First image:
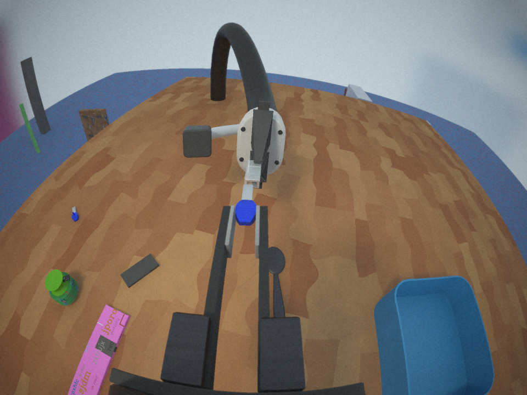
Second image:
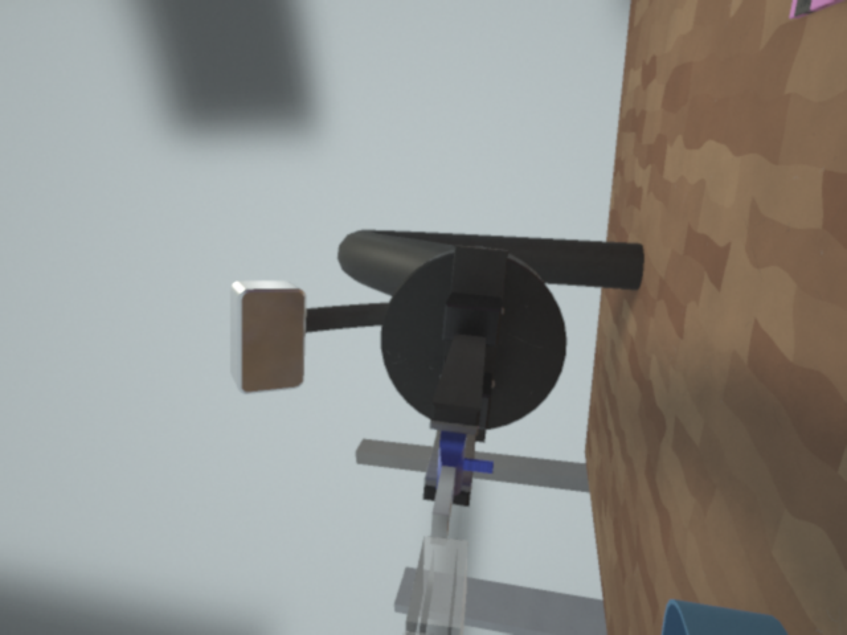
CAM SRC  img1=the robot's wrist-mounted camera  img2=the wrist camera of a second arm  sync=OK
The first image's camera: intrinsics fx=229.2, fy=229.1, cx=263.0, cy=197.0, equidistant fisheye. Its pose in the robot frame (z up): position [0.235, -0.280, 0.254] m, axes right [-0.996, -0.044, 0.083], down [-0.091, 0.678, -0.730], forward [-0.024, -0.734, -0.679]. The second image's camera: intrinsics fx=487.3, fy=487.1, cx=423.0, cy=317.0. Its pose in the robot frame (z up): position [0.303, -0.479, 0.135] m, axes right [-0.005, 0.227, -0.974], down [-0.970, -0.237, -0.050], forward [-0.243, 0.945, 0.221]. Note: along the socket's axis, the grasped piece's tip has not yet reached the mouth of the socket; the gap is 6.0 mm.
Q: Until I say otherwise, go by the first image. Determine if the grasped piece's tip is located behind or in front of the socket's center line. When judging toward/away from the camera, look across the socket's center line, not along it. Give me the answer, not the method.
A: in front

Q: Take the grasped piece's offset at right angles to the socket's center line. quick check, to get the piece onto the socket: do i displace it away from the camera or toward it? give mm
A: away from the camera, 2 mm

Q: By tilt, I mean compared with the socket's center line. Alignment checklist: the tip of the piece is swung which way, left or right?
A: left

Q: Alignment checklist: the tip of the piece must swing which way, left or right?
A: right

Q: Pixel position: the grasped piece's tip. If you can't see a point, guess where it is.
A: [248, 186]

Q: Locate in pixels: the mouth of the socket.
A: [251, 183]

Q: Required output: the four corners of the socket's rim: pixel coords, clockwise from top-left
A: [246, 181], [257, 182], [256, 186], [246, 185]

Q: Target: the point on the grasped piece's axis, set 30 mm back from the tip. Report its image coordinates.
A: [245, 215]

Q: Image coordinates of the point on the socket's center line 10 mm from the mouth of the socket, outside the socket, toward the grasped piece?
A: [250, 192]

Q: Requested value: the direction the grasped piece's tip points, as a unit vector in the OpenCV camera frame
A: [0.00, -0.61, 0.79]

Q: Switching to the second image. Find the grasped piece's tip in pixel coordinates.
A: [439, 529]

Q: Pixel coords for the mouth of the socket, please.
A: [445, 564]

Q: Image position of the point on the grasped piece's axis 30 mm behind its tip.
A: [452, 453]

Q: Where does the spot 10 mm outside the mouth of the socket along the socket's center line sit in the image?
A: [450, 526]

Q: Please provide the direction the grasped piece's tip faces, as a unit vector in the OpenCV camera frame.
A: [-0.14, 0.20, -0.97]

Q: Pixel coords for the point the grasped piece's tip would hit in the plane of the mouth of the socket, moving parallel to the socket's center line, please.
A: [435, 552]

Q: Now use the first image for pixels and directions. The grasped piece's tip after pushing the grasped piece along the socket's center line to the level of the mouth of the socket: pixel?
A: [249, 181]

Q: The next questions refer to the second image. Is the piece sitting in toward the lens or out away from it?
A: in

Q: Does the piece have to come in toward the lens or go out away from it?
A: out
